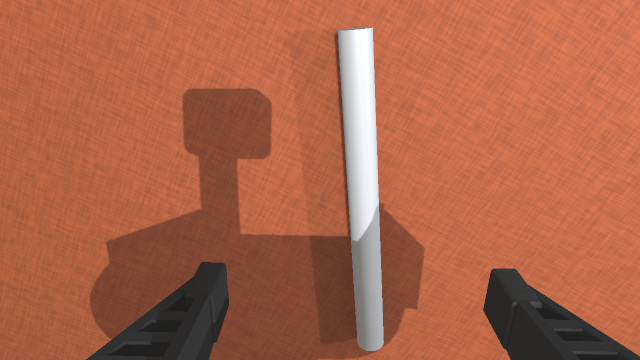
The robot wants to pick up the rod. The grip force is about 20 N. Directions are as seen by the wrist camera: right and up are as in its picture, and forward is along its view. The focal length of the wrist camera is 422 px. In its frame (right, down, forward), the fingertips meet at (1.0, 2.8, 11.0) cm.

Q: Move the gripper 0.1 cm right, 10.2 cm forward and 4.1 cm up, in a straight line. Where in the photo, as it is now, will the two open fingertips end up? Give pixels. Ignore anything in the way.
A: (274, 152) and (408, 155)

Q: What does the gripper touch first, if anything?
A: Nothing
